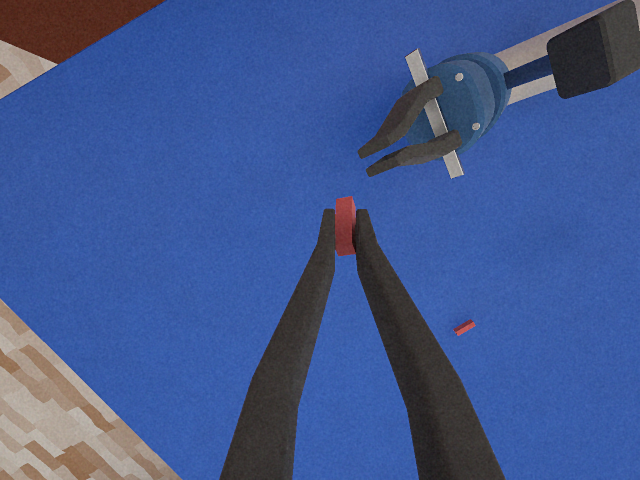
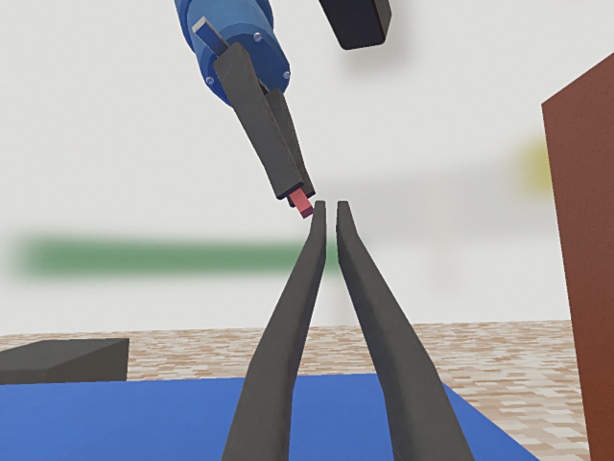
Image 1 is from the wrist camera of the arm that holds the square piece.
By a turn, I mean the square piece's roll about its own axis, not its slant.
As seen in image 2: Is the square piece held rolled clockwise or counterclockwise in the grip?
Clockwise
